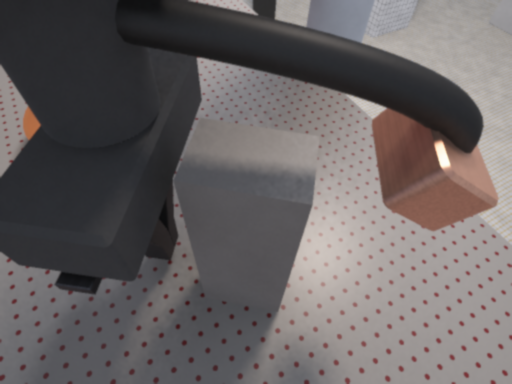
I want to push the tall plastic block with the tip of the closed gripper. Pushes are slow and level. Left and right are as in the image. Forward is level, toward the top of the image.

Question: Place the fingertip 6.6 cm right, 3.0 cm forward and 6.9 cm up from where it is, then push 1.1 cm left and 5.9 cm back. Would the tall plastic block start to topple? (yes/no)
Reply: yes
